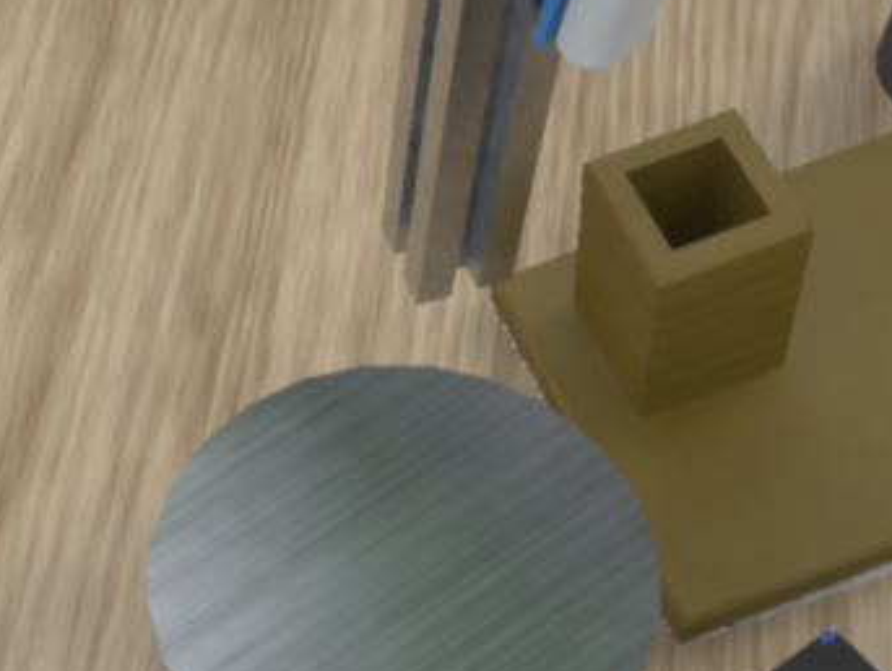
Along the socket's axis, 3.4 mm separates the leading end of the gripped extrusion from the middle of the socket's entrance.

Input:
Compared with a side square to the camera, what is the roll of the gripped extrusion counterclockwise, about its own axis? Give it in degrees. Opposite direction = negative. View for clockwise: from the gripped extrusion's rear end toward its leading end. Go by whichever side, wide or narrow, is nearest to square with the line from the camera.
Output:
29
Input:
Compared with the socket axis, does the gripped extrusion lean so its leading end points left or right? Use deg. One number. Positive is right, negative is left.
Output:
-6
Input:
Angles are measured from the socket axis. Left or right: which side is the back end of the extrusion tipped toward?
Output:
Right
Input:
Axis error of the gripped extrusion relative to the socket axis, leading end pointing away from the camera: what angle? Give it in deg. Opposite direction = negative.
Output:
1
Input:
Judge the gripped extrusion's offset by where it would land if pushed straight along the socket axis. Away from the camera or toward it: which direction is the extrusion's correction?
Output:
Away from the camera.
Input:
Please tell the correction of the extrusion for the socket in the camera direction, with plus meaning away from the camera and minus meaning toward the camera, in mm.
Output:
+11 mm
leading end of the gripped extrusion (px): [446, 252]
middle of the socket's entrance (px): [697, 193]
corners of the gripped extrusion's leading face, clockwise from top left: [381, 225], [474, 200], [511, 279], [416, 305]
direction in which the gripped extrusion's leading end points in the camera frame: [-0.01, 0.45, 0.89]
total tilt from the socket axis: 7 degrees
